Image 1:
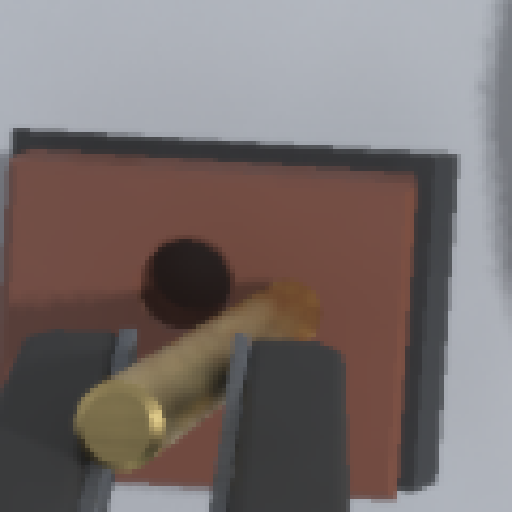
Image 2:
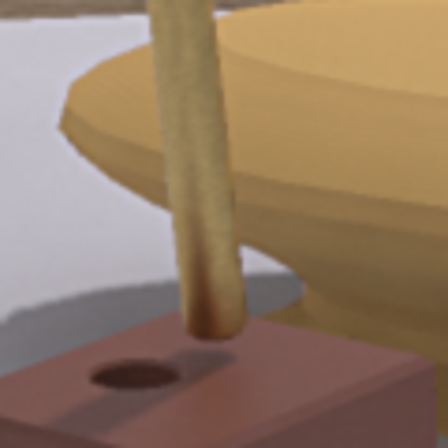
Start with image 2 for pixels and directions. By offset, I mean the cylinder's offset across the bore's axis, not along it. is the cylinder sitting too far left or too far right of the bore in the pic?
too far right
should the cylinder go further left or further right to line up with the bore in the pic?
further left
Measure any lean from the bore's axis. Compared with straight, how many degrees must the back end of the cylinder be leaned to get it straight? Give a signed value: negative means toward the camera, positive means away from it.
+6°
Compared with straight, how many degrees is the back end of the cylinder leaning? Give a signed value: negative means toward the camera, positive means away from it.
-6°
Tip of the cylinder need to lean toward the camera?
Yes
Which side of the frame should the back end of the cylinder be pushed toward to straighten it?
Right
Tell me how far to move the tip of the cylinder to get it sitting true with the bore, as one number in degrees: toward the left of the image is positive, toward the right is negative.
5°
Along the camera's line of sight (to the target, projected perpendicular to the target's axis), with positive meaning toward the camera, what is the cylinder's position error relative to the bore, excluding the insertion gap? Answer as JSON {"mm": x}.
{"mm": -6.0}
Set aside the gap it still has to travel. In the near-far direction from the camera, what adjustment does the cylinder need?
Move it nearer the camera.
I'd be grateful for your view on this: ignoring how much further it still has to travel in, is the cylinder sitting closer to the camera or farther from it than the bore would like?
farther
